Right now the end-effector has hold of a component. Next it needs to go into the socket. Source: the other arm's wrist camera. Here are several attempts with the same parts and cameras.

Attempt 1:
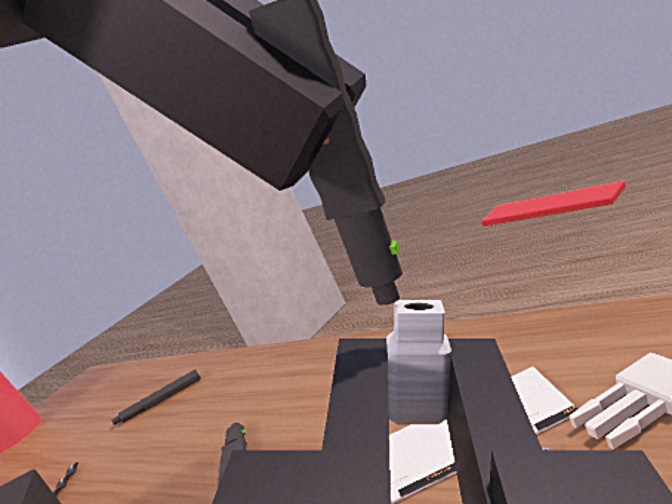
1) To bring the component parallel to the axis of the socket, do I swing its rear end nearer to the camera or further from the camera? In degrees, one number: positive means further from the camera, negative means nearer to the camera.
9

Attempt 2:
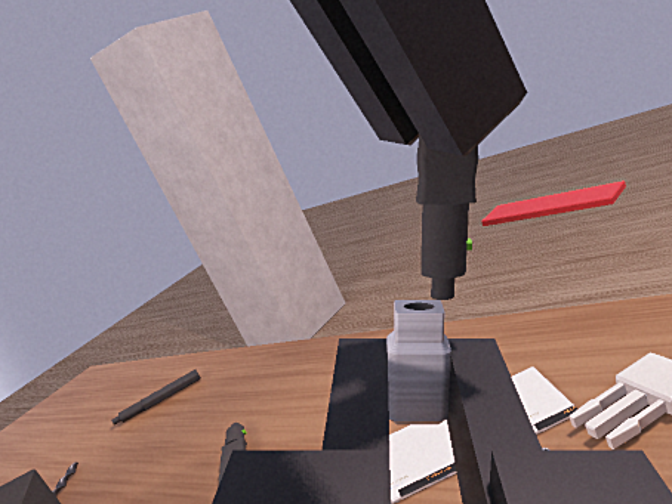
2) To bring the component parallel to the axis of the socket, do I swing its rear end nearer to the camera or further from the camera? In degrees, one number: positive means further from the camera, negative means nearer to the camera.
3

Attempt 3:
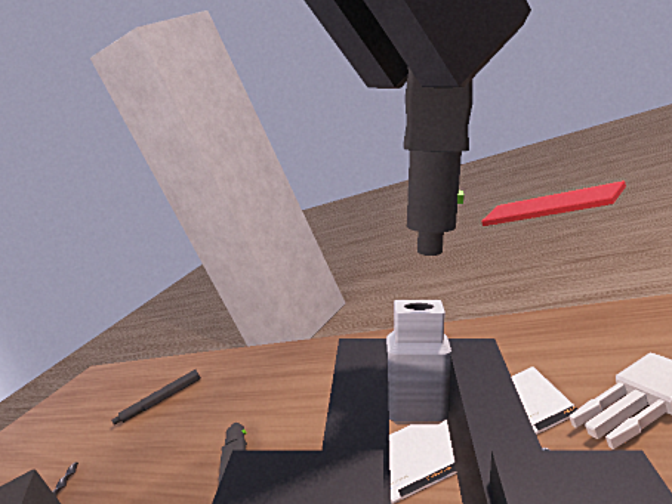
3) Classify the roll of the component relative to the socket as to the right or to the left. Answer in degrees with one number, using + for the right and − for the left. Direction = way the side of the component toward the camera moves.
1
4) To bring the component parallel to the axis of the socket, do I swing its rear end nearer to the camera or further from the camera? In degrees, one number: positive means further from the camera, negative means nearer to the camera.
9
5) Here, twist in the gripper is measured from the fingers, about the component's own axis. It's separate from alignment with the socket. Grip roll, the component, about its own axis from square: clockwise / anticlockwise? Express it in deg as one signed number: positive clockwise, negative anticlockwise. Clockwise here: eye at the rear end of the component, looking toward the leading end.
27

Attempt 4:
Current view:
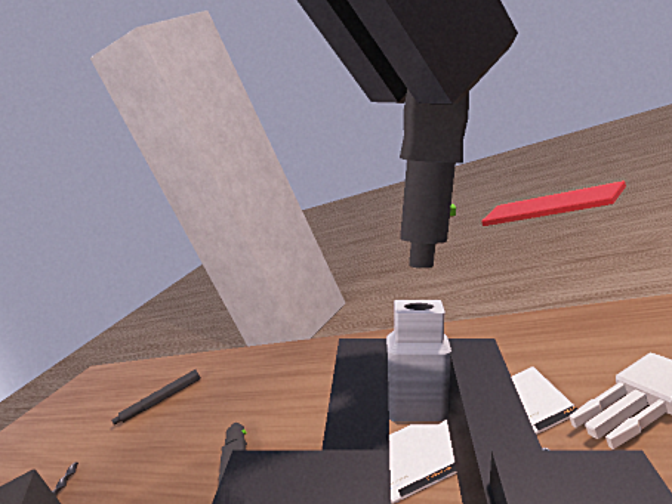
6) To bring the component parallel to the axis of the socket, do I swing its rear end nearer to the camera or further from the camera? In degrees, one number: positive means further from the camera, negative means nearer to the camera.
-1

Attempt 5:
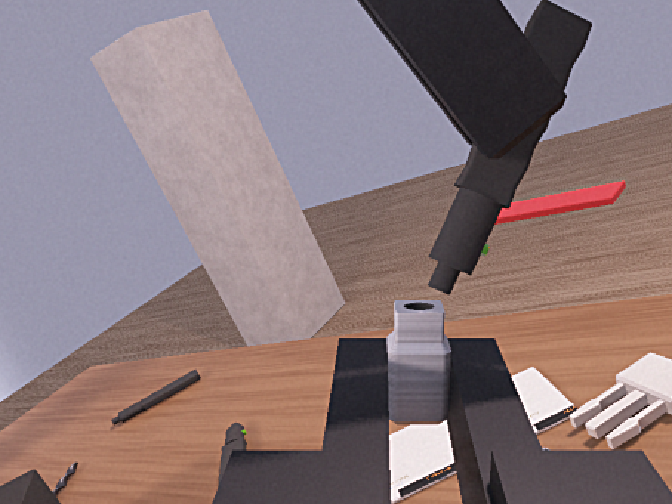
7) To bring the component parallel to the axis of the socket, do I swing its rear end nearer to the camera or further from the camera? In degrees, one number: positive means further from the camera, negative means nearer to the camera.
-14

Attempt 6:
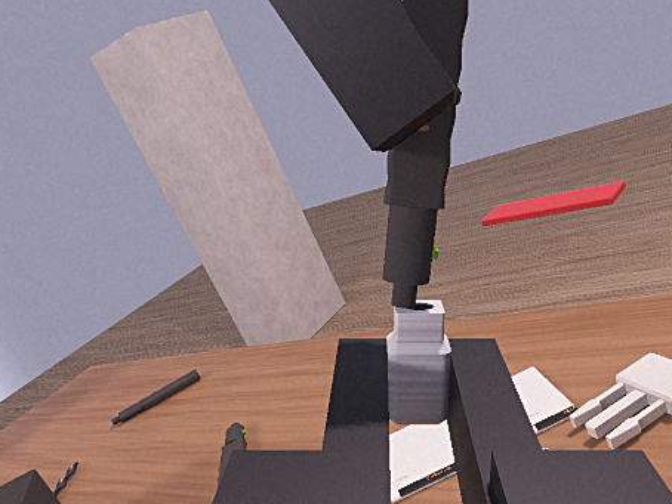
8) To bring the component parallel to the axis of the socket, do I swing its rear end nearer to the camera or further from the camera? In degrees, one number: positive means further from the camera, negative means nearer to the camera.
-1
